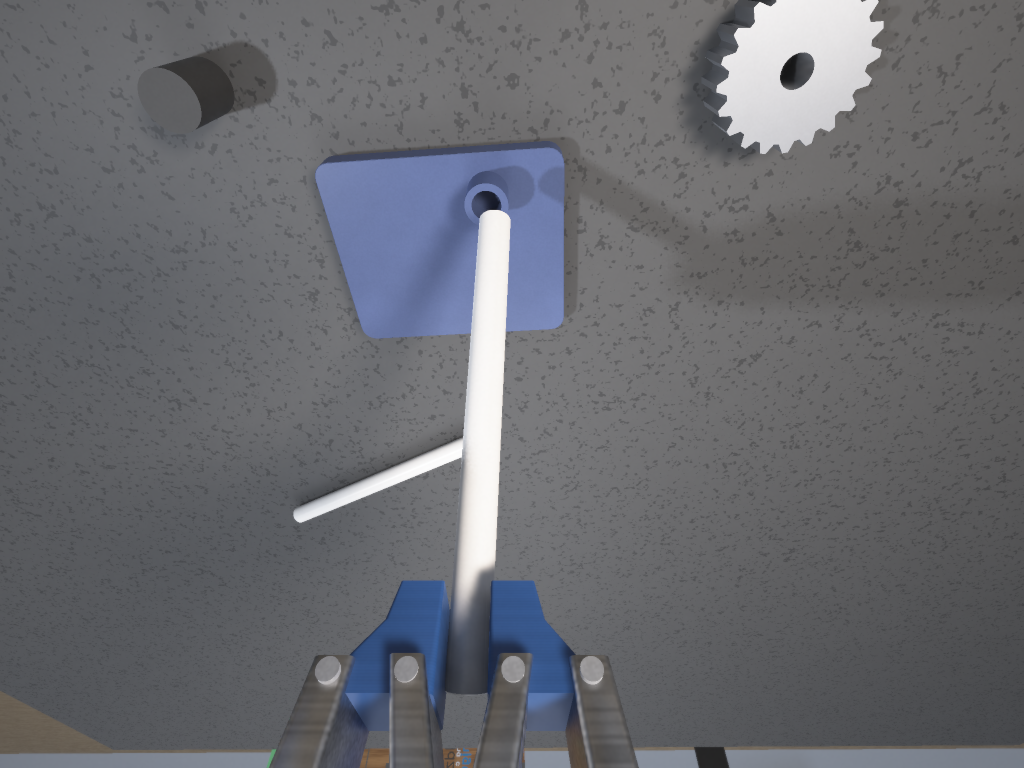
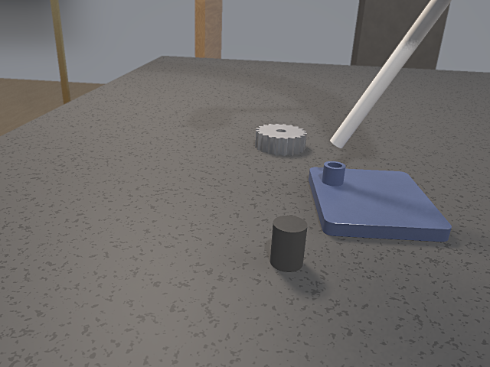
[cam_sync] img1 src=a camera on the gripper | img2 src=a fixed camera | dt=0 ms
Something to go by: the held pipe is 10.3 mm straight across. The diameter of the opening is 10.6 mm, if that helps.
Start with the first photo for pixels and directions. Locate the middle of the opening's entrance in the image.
[486, 205]
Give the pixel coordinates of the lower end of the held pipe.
[495, 220]
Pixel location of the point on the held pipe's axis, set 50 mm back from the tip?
[486, 357]
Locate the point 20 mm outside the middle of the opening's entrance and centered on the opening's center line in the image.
[484, 228]
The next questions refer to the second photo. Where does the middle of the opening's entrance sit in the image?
[334, 165]
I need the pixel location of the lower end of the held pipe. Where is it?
[336, 144]
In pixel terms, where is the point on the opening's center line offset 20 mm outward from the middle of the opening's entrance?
[338, 138]
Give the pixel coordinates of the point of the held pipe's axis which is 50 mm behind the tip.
[379, 84]
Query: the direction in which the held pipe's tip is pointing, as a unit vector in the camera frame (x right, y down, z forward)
[-0.49, 0.76, 0.42]
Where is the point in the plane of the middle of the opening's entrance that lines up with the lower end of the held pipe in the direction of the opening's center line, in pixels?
[333, 163]
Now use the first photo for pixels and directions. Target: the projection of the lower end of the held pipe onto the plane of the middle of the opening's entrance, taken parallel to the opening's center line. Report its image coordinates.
[496, 204]
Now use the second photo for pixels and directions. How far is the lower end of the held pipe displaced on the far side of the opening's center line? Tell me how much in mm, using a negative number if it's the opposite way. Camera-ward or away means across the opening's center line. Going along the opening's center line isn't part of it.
3.3
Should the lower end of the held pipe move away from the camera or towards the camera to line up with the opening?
towards
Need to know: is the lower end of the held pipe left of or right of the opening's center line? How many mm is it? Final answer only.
left, 1.1 mm
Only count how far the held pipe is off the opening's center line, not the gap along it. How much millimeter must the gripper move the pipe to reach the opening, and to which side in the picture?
1.1 mm to the right
